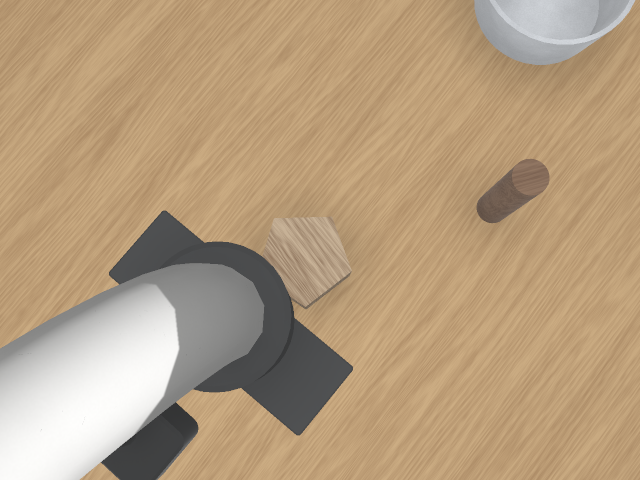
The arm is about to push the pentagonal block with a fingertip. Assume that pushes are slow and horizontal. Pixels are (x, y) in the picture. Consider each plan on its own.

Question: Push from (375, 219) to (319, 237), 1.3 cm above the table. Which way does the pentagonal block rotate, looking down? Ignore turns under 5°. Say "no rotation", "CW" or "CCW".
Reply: CCW

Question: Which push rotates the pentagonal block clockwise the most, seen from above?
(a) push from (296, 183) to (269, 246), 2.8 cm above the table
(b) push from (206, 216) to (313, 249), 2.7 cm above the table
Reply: (b)
